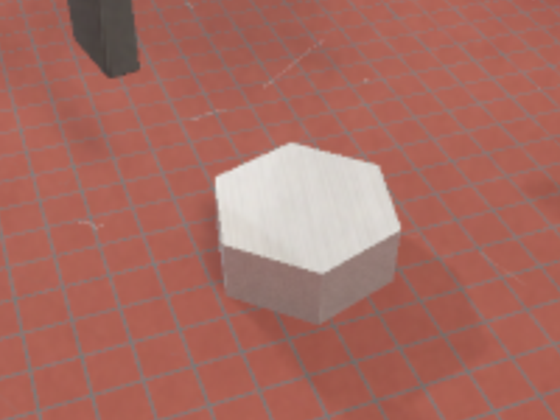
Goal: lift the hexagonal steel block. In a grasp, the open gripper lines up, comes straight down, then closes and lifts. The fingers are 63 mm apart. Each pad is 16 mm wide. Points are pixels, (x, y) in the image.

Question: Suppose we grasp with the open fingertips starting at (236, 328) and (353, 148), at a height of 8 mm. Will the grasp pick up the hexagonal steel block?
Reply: Yes
